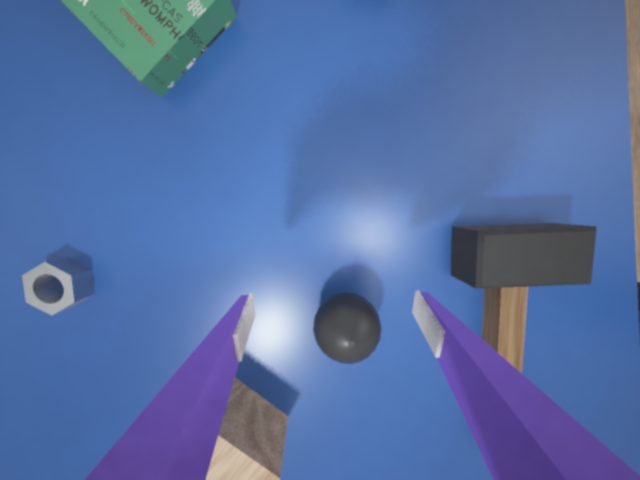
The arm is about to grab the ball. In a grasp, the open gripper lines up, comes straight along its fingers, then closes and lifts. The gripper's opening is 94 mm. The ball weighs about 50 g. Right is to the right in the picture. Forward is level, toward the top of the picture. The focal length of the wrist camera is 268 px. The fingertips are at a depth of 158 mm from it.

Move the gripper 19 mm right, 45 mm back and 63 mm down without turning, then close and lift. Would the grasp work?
Yes
